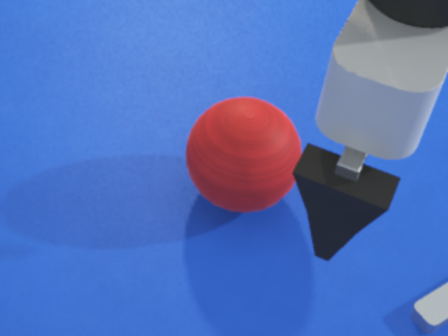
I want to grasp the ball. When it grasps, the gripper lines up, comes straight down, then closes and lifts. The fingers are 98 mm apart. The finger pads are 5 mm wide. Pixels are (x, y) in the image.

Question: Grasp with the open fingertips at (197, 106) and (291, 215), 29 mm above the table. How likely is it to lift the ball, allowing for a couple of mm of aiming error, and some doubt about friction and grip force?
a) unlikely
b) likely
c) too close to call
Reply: b
